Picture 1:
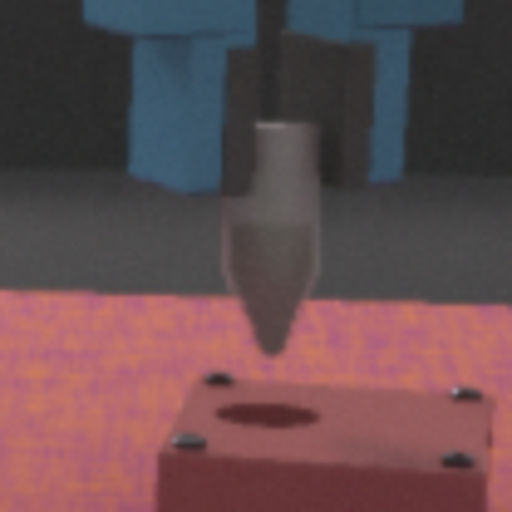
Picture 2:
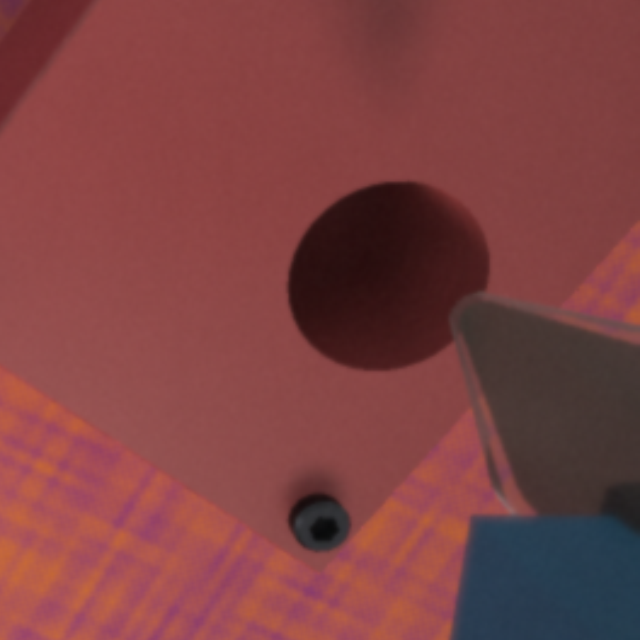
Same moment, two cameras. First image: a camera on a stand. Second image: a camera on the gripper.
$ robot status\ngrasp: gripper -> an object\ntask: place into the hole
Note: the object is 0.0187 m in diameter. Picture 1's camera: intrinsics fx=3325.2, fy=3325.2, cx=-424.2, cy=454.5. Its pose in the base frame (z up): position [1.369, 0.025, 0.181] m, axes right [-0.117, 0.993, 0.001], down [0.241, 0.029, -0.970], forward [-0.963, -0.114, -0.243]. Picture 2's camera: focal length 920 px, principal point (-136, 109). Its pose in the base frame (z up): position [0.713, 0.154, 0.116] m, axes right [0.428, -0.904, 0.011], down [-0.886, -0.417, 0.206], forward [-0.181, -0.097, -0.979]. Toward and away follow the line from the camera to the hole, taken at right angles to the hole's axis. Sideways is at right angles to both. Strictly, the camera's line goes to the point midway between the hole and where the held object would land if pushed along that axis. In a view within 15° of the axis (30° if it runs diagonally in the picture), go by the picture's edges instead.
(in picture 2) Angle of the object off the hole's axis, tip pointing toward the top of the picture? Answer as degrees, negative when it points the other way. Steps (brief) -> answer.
Tip at (475, 314)
10 mm back along its center line: (551, 381)
If it were straight, that would be at (556, 366)
The difference has a component of 15.5 px toward the bottom of the picture
At about 12.52 px/mm, that's 15.5 / 12.52 = 1.2 mm
Its tail end leans asin(1.2 / 10) = 7° that way, so its tip points toward the top of the picture
So: +7
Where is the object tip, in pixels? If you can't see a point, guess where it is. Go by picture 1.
(271, 356)
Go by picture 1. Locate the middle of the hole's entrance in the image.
(268, 415)
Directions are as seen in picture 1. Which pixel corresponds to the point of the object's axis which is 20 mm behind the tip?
(271, 256)
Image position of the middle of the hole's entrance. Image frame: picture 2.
(388, 278)
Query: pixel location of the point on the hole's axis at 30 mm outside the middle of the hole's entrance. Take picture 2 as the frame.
(619, 434)
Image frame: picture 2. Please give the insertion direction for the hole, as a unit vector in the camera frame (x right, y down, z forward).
[-0.01, -0.21, 0.98]
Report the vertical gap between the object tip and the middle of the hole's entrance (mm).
12.5
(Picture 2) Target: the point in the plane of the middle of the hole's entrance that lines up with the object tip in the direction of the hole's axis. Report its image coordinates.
(397, 264)
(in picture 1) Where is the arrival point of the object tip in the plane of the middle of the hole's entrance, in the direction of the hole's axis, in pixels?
(268, 417)
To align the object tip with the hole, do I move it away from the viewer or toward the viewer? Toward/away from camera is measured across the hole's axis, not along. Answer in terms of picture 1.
Away
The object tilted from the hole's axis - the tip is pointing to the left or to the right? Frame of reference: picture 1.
Right
